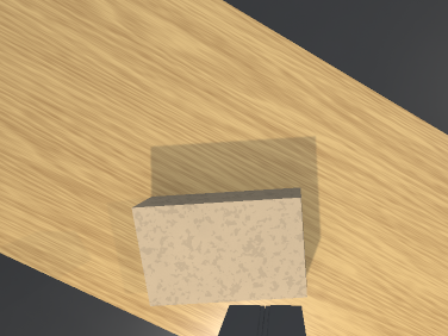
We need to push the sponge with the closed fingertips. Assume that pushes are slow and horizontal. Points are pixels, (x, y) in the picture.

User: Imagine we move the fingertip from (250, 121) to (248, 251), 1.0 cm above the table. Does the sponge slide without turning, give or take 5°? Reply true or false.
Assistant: false
